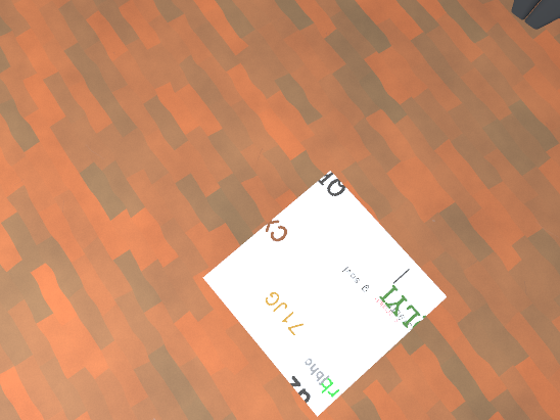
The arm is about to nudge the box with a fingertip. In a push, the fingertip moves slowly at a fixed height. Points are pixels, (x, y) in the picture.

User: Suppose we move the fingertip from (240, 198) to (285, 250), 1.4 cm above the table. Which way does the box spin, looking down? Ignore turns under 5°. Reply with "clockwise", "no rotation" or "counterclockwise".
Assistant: no rotation
